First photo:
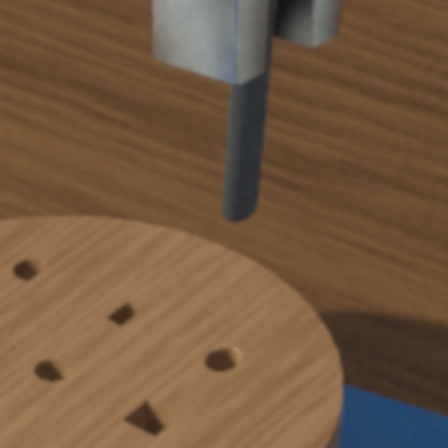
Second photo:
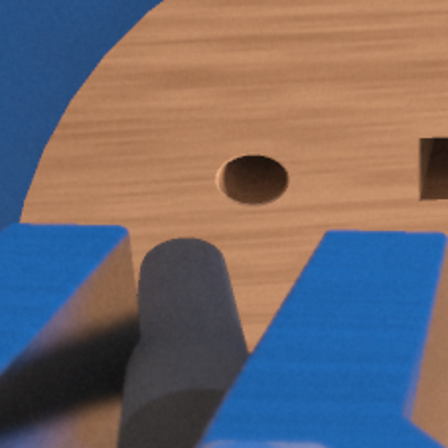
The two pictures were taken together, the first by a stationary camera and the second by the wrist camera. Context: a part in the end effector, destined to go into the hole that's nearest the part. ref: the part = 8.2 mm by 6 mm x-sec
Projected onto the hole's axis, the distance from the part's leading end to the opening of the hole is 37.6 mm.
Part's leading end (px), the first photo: (239, 207)
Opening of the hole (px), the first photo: (223, 358)
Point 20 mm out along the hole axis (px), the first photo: (227, 278)
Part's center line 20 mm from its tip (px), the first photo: (245, 141)
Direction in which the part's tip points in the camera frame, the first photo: [0.08, 0.56, 0.82]
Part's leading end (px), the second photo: (183, 267)
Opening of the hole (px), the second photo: (252, 180)
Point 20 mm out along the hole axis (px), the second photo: (220, 229)
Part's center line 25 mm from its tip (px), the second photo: (185, 309)
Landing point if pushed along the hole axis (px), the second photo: (250, 166)
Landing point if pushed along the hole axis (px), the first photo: (230, 362)
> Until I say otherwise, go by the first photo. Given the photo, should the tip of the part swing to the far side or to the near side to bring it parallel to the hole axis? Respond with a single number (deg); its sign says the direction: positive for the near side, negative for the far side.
16.8
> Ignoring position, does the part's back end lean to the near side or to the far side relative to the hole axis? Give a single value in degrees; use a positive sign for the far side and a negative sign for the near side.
-16.8
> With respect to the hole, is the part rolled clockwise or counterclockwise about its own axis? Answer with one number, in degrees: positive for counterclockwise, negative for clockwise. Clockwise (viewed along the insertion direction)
-2.5
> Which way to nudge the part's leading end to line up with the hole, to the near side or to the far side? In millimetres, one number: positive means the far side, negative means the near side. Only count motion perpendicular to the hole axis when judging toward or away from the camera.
0.9
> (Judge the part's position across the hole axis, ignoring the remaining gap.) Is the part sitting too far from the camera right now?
No
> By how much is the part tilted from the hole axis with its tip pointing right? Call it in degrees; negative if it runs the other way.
-0.9
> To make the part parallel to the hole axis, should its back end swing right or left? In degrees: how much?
Left, 0.9 deg
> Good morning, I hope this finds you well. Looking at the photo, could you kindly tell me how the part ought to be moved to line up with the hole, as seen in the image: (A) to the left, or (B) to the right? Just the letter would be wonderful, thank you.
A
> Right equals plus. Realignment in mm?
-1.5 mm
